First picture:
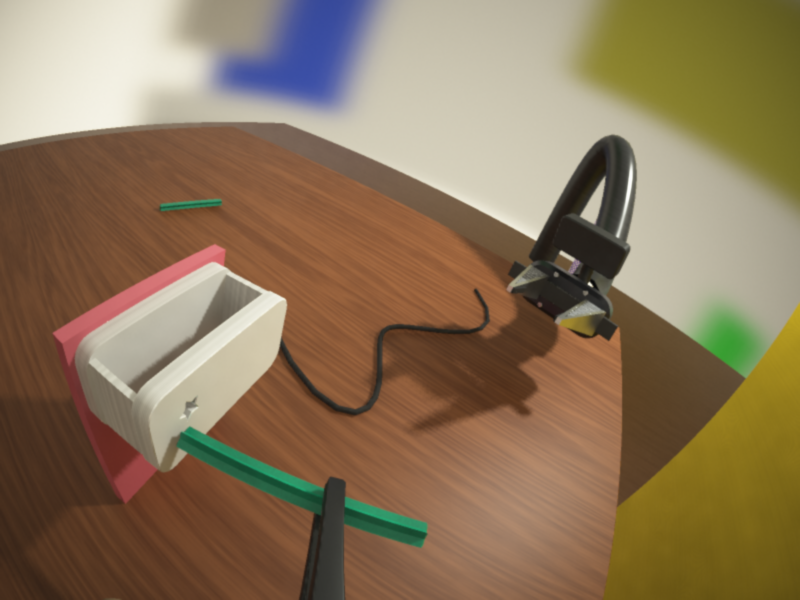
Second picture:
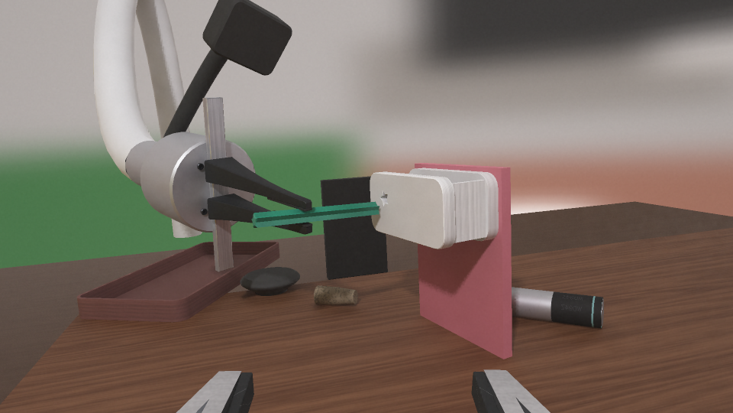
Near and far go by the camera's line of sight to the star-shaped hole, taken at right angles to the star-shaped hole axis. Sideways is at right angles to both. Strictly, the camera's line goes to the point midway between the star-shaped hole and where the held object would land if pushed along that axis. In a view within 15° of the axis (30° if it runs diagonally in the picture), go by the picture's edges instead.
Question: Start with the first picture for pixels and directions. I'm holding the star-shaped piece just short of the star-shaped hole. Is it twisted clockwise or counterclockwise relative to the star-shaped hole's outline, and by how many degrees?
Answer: Clockwise, 8 degrees.

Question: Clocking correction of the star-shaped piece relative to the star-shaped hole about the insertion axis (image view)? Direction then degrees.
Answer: CCW 8 deg

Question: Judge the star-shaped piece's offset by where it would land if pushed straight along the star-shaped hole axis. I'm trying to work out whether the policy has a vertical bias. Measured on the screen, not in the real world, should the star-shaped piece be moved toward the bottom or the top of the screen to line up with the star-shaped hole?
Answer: Top

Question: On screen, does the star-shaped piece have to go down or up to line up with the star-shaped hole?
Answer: Up

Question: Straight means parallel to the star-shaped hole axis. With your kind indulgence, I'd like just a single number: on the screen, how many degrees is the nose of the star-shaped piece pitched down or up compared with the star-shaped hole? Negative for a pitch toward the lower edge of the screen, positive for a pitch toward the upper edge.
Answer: -6°

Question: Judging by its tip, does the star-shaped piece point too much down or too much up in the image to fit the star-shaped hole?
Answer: down
